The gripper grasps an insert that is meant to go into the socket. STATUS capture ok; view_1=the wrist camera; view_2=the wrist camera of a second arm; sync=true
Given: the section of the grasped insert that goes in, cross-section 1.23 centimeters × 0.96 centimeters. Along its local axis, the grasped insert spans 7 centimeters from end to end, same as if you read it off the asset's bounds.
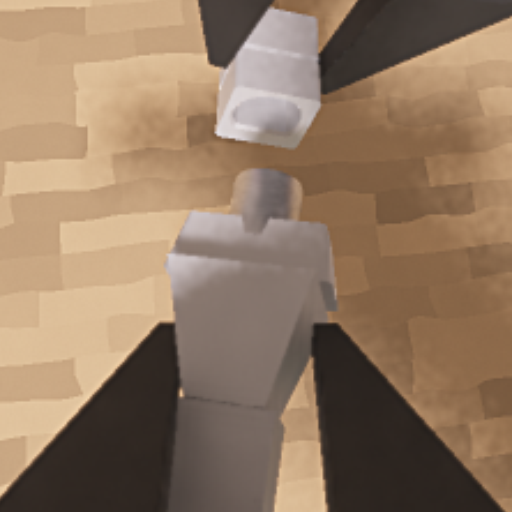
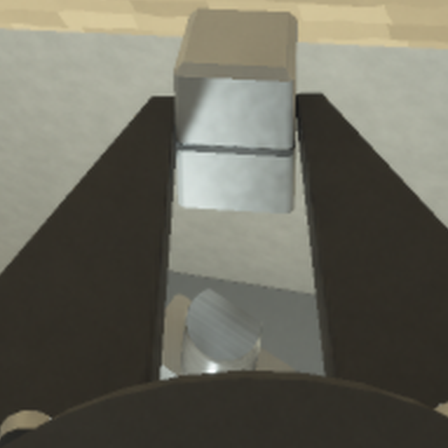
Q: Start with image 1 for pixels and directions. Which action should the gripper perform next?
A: Swing the insert's back end 8.5° right and 4.3° towards the camera, pivoting on its tip. Turn it 24.4° clockwise, as seen from its back end. Move the insert 0.009 m away from the camera. Then guide it straight in.
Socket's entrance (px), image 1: x=267, y=119
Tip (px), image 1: x=269, y=184
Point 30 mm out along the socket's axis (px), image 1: x=265, y=258
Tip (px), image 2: x=223, y=321
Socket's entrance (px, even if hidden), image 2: x=240, y=167
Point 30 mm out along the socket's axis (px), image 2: x=242, y=318
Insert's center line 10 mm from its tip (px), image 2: x=217, y=364
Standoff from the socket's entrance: 0.021 m
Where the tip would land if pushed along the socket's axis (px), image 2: x=221, y=210
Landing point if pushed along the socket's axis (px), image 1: x=270, y=91

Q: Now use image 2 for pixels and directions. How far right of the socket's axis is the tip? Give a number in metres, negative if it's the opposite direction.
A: -0.003

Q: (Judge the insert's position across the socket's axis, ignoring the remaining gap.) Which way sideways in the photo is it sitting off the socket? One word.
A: left
